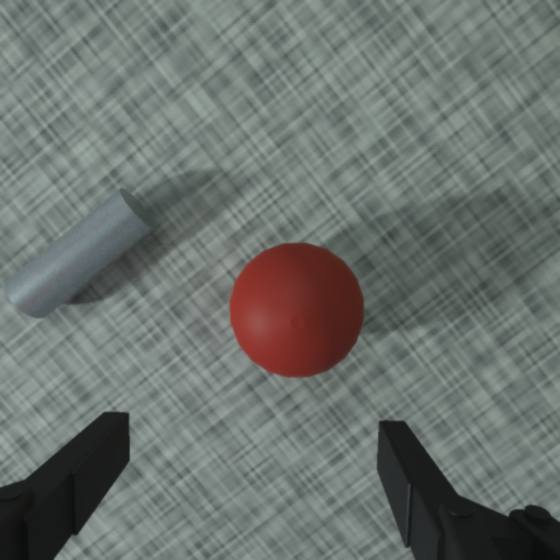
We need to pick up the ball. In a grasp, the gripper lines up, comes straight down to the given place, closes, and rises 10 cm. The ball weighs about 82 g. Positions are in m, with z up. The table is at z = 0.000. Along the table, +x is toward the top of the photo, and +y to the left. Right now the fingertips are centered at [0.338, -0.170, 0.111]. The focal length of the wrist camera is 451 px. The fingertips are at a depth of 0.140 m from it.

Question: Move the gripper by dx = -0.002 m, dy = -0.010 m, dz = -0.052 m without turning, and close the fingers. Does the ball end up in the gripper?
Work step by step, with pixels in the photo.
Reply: Open fingertips: [196, 386] and [378, 392]
Their height above the table: 0.059 m
Way in: clear.
Between the pads: nothing. They close 0.005 m short of it.
Answer: No
